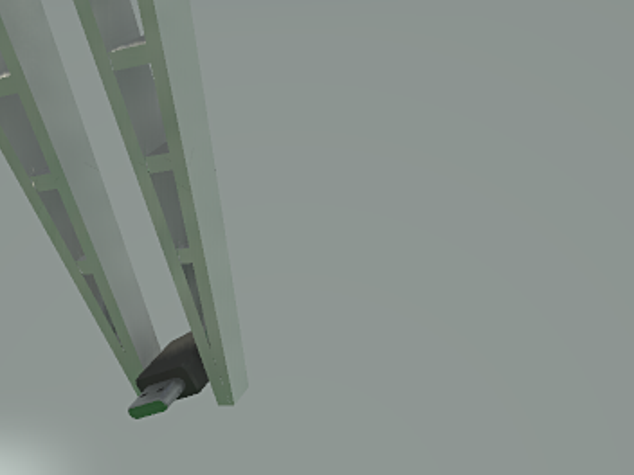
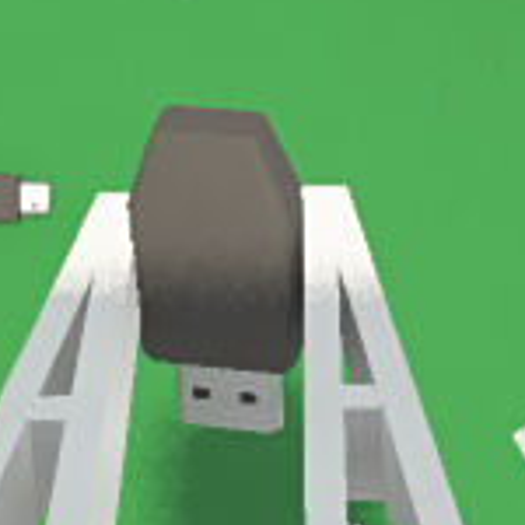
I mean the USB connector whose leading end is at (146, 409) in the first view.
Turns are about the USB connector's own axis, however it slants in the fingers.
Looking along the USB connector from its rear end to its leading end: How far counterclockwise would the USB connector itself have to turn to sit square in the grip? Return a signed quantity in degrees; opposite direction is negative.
13
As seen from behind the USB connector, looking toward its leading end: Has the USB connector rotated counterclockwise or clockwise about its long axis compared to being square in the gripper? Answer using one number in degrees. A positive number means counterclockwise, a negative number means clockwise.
-13
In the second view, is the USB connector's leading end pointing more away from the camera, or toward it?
Away
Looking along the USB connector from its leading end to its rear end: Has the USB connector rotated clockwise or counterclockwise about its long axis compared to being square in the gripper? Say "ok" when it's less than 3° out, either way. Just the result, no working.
Counterclockwise
